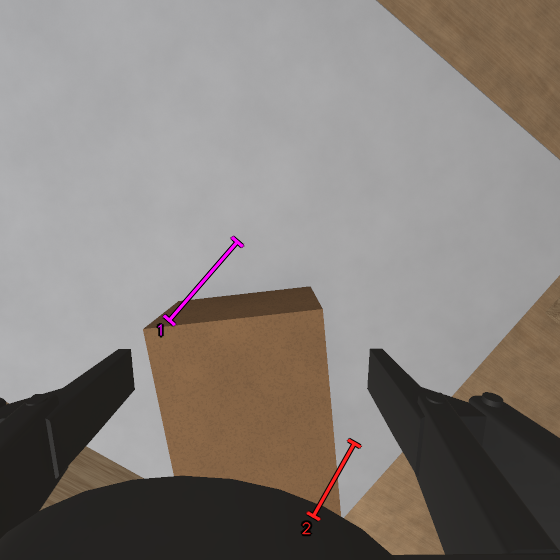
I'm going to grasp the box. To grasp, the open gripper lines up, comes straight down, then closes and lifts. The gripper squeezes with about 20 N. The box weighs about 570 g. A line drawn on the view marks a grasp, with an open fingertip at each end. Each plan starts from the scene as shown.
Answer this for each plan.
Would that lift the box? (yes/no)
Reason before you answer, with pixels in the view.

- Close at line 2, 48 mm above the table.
Open fingertips: (313, 516) and (354, 443)
Way in: clear.
The fingers overlap it by 35 mm from their tips.
They meet a corner or a slope.
That's too steep for friction to hold.
Answer: no

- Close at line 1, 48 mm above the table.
Open fingertips: (169, 320) and (237, 241)
Way in: a finger hits the box at (158, 346).
Answer: no
